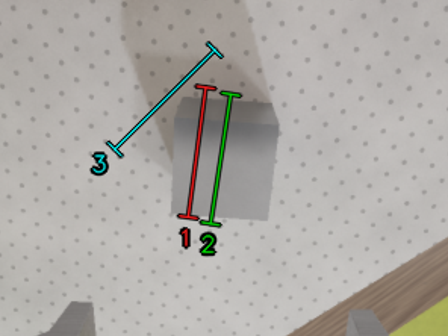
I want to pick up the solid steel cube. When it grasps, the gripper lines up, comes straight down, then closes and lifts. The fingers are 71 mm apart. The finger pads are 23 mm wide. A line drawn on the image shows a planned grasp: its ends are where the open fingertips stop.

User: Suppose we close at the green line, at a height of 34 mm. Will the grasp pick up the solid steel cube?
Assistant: Yes.
